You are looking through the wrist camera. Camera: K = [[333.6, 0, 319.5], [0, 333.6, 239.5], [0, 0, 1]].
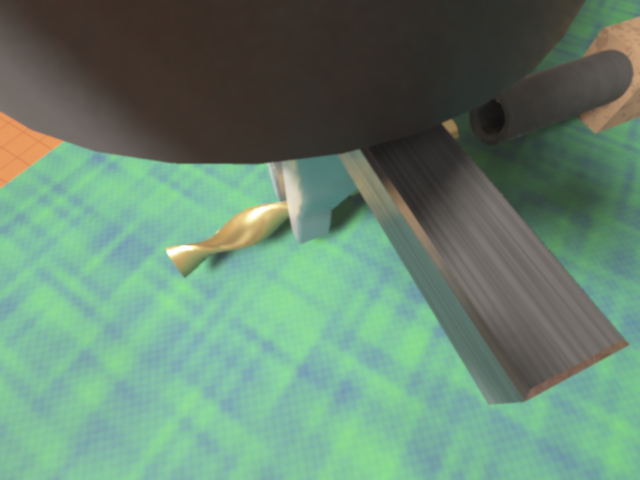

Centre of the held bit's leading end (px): (449,130)
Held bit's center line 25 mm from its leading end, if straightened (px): (381,154)
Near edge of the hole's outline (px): (501,113)
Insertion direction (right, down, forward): [0.92, -0.35, 0.18]
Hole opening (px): (487,118)
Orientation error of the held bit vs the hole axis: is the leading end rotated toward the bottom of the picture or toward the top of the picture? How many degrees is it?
6 degrees up
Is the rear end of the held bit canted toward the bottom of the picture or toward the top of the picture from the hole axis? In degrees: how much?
6 degrees down
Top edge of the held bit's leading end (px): (445,118)
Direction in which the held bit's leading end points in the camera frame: [0.87, -0.45, 0.21]
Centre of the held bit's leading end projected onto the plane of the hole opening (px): (478,120)
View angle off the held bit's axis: 52 degrees
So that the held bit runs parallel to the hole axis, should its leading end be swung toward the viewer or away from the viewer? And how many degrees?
3 degrees toward
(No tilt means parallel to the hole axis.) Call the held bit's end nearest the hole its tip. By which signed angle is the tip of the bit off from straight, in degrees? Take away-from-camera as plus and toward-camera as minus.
+3°
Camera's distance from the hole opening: 12.6 cm
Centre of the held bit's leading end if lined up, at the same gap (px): (457,129)
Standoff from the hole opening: 11.6 mm
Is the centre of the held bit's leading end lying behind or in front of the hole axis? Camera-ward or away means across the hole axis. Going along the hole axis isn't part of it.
Behind
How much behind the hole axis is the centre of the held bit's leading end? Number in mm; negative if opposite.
4.1
